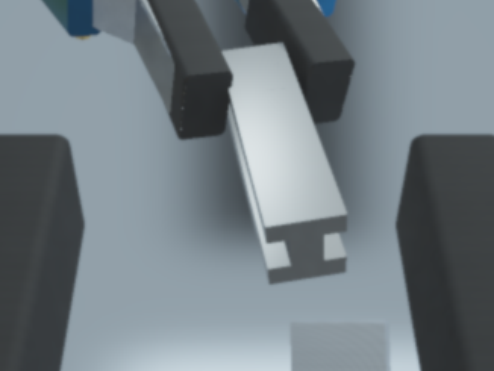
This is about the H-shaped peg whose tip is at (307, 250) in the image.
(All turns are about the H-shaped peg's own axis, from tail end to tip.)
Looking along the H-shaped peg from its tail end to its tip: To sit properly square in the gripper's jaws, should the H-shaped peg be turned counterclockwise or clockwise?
Counterclockwise
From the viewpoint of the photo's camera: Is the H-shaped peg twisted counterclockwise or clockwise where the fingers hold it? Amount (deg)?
9 degrees counterclockwise
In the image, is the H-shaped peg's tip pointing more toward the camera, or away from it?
Toward
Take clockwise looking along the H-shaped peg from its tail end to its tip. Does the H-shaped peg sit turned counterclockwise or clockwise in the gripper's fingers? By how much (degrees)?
9 degrees clockwise
